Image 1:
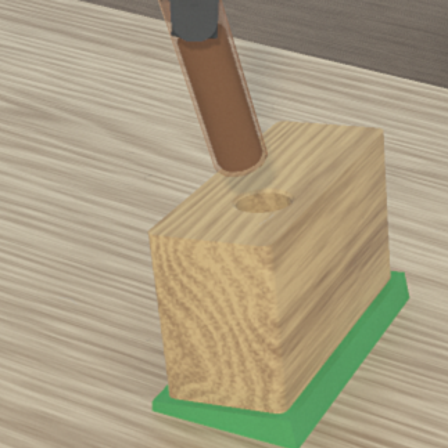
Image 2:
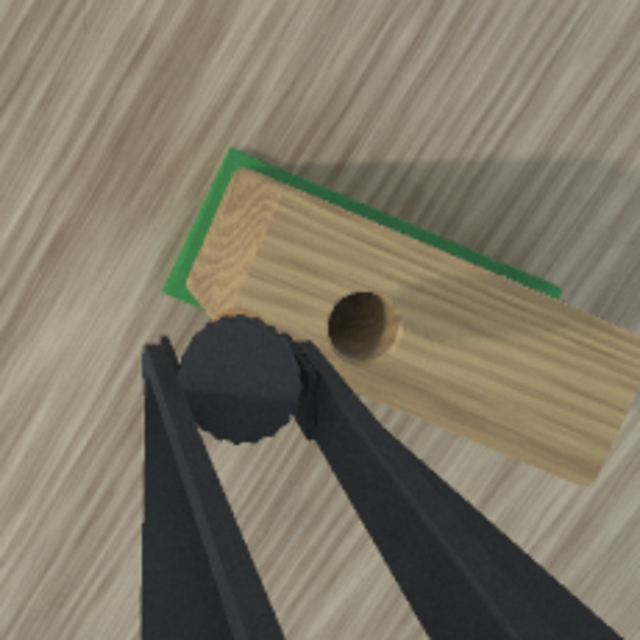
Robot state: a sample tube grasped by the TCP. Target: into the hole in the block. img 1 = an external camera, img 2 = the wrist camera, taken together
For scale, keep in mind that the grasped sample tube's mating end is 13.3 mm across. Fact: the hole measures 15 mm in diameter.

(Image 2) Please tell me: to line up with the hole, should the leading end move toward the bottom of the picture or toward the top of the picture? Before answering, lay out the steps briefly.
Leading end at (239, 342), hole at (364, 327)
Gap along the axis ≈ 23.1 mm
Pushed straight in, it lands at (216, 314)
Its miss has a component of 13.2 px toward the top of the picture
Scale that way ≈ 4.66 px/mm
Offset = 13.2 / 4.66 = 2.8 mm
Answer: down
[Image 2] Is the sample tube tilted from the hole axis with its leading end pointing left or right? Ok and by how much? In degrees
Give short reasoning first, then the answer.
Leading end at (239, 342)
50 mm back along its center line: (239, 371)
If it were straight, that would be at (312, 431)
The difference has a component of 71.7 px left
At about 6.82 px/mm, that's 71.7 / 6.82 = 10.5 mm
Its rear end leans asin(10.5 / 50) = 12° that way, so its leading end points right
Answer: right, 12°
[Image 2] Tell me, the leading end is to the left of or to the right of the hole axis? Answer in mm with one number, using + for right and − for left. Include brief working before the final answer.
Leading end at (239, 342), hole at (364, 327)
Gap along the axis ≈ 23.1 mm
Pushed straight in, it lands at (216, 314)
Its miss has a component of 148.2 px left
Scale that way ≈ 4.7 px/mm
Offset = 148.2 / 4.7 = 31.5 mm
Answer: -31.5
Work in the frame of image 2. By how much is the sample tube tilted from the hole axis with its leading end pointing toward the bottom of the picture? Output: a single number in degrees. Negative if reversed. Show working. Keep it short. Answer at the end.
Leading end at (239, 342)
50 mm back along its center line: (239, 371)
If it were straight, that would be at (312, 431)
The difference has a component of 55.9 px toward the top of the picture
At about 6.72 px/mm, that's 55.9 / 6.72 = 8.3 mm
Its rear end leans asin(8.3 / 50) = 10° that way, so its leading end points toward the bottom of the picture
Answer: 10
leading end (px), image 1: (241, 162)
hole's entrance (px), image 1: (263, 200)
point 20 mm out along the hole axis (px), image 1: (256, 129)
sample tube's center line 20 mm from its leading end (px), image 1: (219, 91)
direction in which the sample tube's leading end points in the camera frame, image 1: [0.21, 0.74, 0.64]
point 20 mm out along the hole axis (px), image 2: (397, 352)
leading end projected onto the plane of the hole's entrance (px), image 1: (250, 249)
